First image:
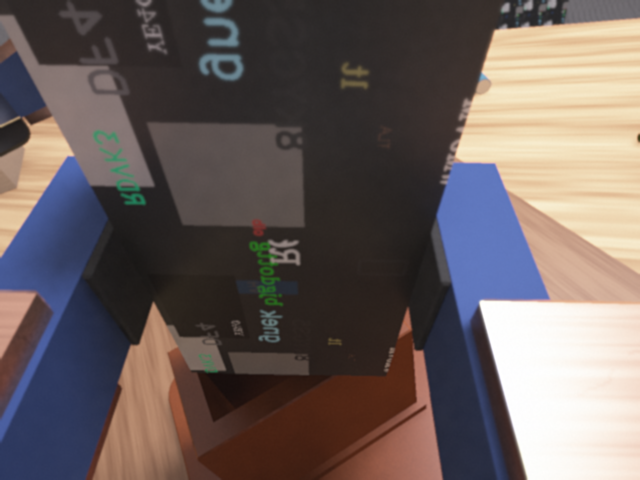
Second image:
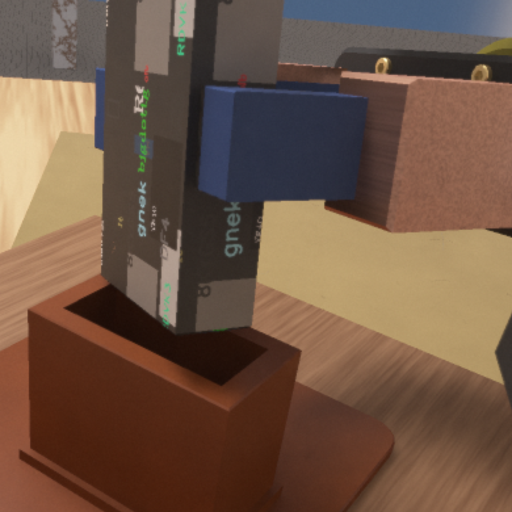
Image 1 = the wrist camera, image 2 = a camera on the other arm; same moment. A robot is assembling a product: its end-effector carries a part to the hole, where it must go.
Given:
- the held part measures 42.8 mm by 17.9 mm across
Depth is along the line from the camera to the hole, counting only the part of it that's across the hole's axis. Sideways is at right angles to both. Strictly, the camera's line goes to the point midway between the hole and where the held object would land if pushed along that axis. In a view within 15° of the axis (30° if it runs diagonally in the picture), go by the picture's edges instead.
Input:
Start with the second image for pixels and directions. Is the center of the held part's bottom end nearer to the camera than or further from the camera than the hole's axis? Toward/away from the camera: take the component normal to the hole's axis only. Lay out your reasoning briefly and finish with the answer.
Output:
The second image: lower end at (170, 301), hole at (164, 328)
The first image: lower end at (291, 339), hole at (283, 341)
Let g be the gap along the axis, d the offset away from the second image's camera, and s the offset to the right in the second image
s ≈ 0.7 mm
In the second image it looks 6.2 mm out along the axis: 0.85 g + 0.53 d = 6.2
In the first image it looks -0.4 mm out along the axis: 0.56 g - 0.67 d - 0.49 s = -0.4
Solving: g = 4.8 mm, d = 4.1 mm
Answer: Further

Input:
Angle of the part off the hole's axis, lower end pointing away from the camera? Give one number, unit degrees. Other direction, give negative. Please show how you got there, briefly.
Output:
If it were straight, the part would be seen about 60° from end-on
It's seen about 72° from end-on
Its tail end leans 72 - 60 = 12° further from the camera, so its lower end points nearer to the camera
Answer: -12

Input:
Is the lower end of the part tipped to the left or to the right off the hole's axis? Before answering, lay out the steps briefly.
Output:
Lower end at (170, 301)
50 mm back along its center line: (183, 67)
If it were straight, that would be at (193, 75)
The difference has a component of 10.2 px to the left
At about 5.06 px/mm, that's 10.2 / 5.06 = 2.0 mm
Its tail end leans asin(2.0 / 50) = 2° that way, so its lower end points to the right
Answer: Right

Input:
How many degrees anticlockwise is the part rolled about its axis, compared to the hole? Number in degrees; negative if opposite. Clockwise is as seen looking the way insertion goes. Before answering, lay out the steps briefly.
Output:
Across its lower end, its midline runs from (136, 304) to (202, 298)
Matched to the hole, that would run from (148, 309) to (190, 293)
So it's rolled about 29° clockwise
Answer: -29
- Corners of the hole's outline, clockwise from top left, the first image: (191, 357), (340, 275), (379, 324), (213, 422)
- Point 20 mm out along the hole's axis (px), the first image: (260, 293)
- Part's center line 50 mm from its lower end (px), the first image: (276, 175)
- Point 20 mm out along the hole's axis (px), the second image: (172, 248)
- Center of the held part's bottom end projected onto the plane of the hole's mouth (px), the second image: (168, 319)
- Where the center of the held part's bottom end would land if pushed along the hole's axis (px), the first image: (296, 349)
